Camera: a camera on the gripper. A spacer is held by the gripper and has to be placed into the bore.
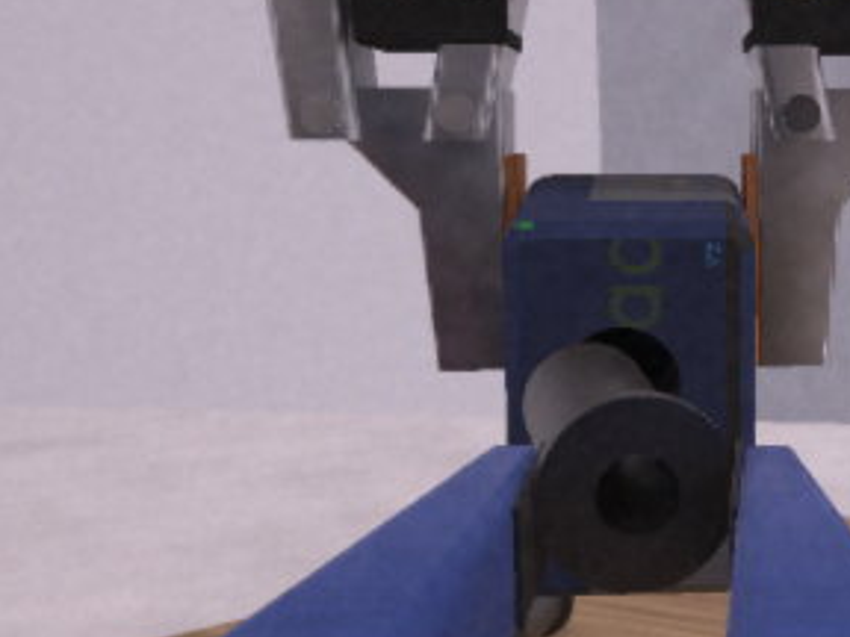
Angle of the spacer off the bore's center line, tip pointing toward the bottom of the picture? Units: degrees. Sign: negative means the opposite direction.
+1
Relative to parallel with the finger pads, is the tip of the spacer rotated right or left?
left
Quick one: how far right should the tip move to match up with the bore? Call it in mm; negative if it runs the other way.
+3.0
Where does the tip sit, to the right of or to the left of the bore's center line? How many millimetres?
left, 3.0 mm
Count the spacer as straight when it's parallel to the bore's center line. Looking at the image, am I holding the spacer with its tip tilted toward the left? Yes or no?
Yes
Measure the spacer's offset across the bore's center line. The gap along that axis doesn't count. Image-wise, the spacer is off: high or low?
High
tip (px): [587, 404]
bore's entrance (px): [621, 384]
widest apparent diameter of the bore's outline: 119 px
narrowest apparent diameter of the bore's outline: 114 px
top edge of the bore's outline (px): [620, 327]
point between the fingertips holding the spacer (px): [643, 496]
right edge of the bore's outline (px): [680, 383]
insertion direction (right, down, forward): [-0.11, -0.20, 0.97]
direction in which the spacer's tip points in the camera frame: [-0.27, -0.17, 0.95]
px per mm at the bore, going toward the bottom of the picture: 9.2
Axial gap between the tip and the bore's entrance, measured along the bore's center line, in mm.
Hard to tell from nearly end-on: about 8 to 29 mm. A look from the side would settle it.
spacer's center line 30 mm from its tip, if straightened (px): [573, 499]
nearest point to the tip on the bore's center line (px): [618, 424]
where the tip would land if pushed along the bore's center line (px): [592, 366]
